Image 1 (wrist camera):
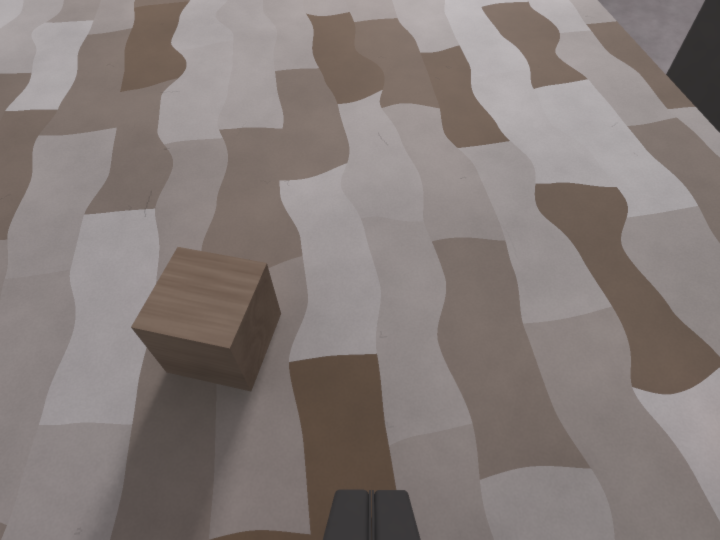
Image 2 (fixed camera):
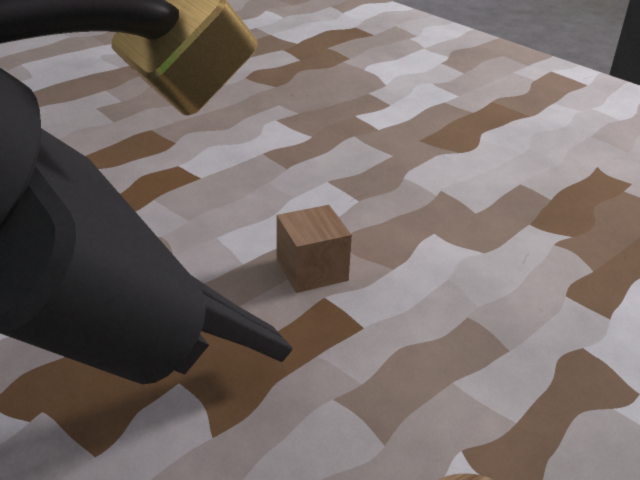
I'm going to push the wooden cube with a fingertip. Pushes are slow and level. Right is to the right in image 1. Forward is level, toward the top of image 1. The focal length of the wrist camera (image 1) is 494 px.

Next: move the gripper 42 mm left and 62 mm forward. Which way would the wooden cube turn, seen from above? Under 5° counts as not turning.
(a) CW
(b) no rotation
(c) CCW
c
